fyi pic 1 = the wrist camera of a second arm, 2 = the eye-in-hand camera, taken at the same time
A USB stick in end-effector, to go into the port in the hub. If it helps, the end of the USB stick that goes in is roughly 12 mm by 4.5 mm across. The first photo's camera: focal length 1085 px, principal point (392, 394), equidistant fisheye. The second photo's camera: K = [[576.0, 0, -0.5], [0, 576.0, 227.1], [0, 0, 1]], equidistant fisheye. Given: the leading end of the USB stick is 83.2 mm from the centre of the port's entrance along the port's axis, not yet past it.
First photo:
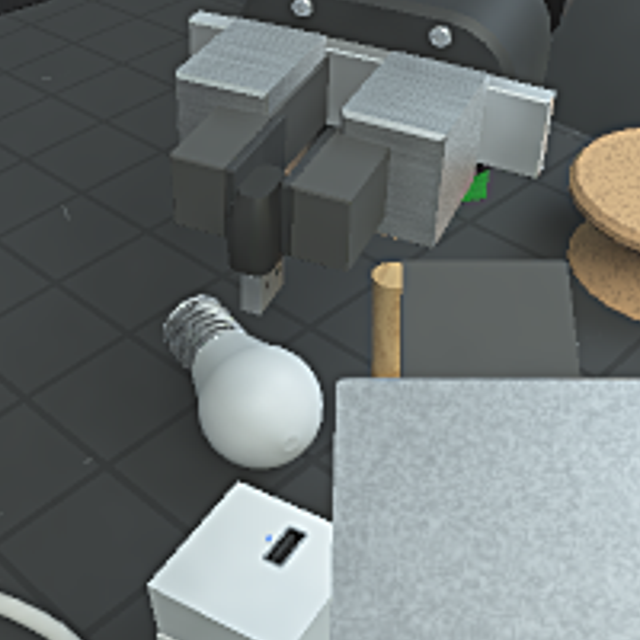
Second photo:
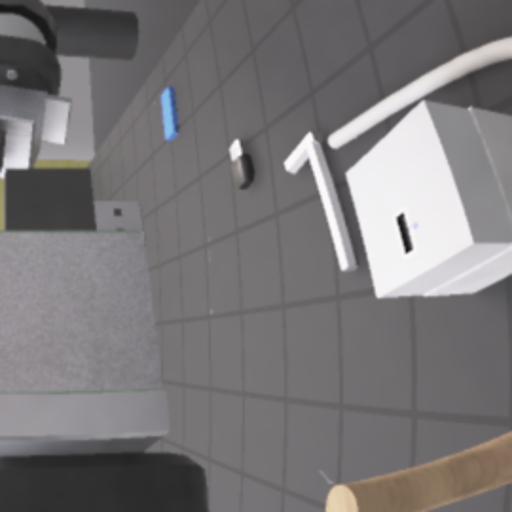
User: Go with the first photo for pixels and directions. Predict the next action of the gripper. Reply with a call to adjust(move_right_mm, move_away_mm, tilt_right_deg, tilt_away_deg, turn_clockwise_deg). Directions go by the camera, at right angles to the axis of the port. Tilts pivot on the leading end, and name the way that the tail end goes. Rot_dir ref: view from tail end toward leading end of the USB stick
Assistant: adjust(0.9, -0.1, -2, 3, 8)
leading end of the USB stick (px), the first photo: (263, 296)
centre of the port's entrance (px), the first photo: (285, 546)
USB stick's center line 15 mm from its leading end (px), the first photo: (262, 240)
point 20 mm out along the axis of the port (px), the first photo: (281, 496)
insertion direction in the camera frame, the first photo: [-0.02, 0.74, 0.68]
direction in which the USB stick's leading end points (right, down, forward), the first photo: [-0.07, 0.70, 0.71]
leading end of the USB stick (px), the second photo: (141, 227)
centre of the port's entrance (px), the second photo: (404, 233)
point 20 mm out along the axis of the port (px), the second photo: (354, 232)
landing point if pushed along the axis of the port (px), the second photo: (406, 230)
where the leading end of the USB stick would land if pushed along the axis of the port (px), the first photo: (282, 546)
